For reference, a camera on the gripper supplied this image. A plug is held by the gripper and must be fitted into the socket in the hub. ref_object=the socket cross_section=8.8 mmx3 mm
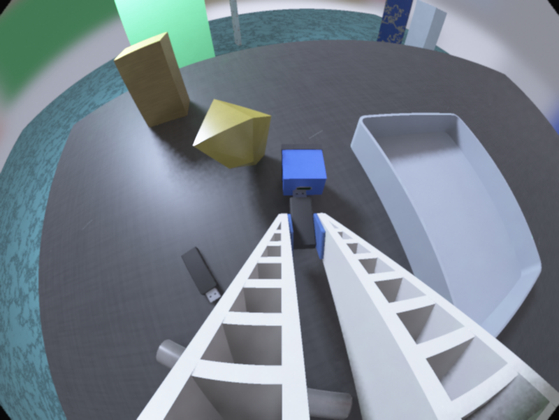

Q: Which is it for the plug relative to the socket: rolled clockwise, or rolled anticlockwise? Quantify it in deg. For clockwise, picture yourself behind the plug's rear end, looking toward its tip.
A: Hard to tell from this view: somewhere between 24° clockwise and 8° anticlockwise. I'd look again from closer, or from another side.

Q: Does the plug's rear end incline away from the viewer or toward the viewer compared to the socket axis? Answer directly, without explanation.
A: Toward

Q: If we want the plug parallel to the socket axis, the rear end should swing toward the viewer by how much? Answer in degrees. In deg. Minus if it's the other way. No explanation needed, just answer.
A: -5

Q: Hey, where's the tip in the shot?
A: (299, 190)

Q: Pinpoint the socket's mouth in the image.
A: (303, 188)

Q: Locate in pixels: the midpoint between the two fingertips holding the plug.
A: (301, 225)

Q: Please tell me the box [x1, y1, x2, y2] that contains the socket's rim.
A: [296, 187, 310, 189]

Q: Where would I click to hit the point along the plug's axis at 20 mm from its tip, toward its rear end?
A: (301, 218)

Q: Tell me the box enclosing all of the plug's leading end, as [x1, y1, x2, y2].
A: [292, 189, 305, 191]

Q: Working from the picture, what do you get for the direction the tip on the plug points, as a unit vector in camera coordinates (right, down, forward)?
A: [-0.02, -0.85, 0.53]

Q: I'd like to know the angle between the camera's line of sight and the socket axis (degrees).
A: 58°

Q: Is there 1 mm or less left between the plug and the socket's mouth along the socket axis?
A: Yes

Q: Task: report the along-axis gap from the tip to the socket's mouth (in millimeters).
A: 0.3 mm

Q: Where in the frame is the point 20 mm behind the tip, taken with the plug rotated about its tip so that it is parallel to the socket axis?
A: (301, 220)

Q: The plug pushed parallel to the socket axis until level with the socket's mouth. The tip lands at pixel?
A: (299, 190)
